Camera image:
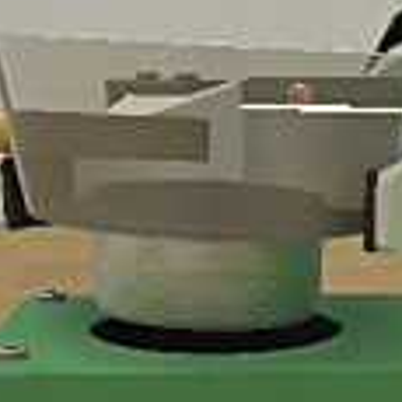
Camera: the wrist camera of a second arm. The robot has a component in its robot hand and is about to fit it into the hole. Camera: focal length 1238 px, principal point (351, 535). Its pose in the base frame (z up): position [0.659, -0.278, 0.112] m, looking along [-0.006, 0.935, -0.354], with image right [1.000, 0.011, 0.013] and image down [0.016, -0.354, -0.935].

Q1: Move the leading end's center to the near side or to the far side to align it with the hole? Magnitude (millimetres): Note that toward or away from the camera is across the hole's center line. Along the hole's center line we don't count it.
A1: Unclear from this view: somewhere between 10.0 mm to the near side and 1.0 mm to the far side. A closer look or another angle would help.
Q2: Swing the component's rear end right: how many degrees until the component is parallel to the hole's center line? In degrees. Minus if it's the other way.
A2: -2
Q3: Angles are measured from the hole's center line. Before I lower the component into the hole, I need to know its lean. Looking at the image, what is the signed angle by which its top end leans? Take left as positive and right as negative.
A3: -2°
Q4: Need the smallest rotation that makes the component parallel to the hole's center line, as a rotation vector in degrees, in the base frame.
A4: [-1, -2, 0]
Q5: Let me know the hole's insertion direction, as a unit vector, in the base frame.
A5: [0.00, 0.00, -1.00]
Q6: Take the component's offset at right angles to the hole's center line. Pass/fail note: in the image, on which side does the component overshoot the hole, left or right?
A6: Left
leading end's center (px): (207, 307)
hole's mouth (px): (217, 327)
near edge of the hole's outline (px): (218, 353)
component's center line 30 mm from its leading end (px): (209, 82)
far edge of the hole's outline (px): (216, 305)
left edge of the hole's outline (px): (95, 328)
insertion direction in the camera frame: [-0.01, 0.94, 0.35]
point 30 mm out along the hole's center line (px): (211, 102)
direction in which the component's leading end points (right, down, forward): [-0.05, 0.93, 0.37]
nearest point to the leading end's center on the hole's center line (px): (216, 309)
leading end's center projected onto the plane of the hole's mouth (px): (208, 324)
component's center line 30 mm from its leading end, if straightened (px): (201, 81)
